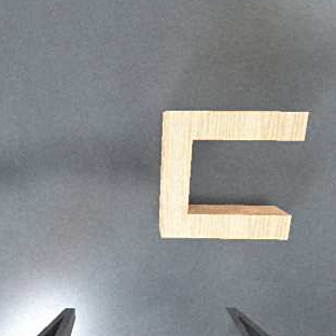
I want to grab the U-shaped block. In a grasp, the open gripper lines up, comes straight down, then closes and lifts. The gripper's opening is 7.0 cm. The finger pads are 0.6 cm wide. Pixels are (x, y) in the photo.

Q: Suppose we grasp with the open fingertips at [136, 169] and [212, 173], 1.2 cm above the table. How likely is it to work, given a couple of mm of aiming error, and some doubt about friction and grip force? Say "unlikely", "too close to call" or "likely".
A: likely
